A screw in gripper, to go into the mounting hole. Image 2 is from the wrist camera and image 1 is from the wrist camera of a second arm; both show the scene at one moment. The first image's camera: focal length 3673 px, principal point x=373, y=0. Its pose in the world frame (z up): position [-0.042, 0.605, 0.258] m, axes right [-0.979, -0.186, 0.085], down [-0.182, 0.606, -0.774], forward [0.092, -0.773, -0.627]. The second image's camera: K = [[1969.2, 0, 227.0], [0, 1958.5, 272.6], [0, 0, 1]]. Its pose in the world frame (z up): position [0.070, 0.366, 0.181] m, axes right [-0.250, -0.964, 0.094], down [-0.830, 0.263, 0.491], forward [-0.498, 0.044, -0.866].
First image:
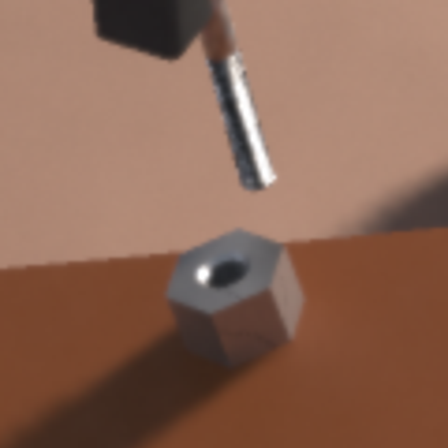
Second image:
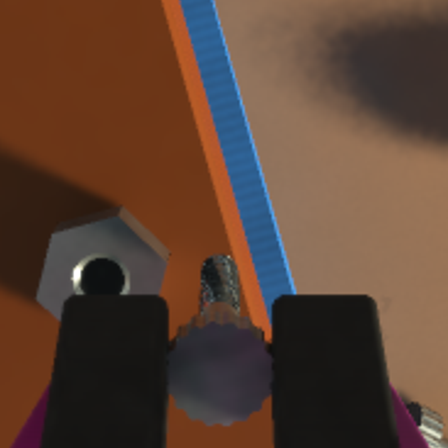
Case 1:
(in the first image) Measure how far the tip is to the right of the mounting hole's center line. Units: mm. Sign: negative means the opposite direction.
5.4
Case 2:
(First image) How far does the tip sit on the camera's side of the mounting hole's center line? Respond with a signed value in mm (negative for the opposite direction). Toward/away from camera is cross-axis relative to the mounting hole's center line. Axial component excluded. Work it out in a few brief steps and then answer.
Tip at x=258, y=180, mounting hole at x=224, y=270
Gap along the axis ≈ 1.8 mm
Pushed straight in, it lands at x=264, y=196
Its miss has a component of 54.1 px further from the camera
Scale that way ≈ 6.98 px/mm
Offset = 54.1 / 6.98 = 7.8 mm
Answer: -7.8
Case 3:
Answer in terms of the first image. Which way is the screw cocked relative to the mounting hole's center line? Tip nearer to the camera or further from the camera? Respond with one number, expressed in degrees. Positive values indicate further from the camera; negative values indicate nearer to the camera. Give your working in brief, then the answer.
If it were straight, the screw would be seen about 54° from end-on
It's seen about 51° from end-on
Its rear end leans 54 - 51 = 3° nearer to the camera, so its tip points further from the camera
Answer: 3
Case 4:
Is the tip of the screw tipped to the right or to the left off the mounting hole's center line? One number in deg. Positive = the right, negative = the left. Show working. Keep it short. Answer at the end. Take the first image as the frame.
Tip at x=258, y=180
10 mm back along its center line: x=232, y=91
If it were straight, that would be at x=223, y=90
The difference has a component of 8.3 px to the right
At about 11.93 px/mm, that's 8.3 / 11.93 = 0.7 mm
Its rear end leans asin(0.7 / 10) = 4° that way, so its tip points to the left
Answer: -4
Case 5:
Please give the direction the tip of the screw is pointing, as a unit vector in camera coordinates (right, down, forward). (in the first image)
[0.19, 0.78, 0.59]
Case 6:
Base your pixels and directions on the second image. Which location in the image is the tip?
x=219, y=271
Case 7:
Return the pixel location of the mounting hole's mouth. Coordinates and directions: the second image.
x=101, y=281
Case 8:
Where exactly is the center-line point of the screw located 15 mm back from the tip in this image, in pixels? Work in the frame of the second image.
x=219, y=323
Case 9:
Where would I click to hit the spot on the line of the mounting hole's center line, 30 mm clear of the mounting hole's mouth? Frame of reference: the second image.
x=71, y=358
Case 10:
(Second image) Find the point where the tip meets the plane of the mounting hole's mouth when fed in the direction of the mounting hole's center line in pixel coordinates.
x=219, y=267
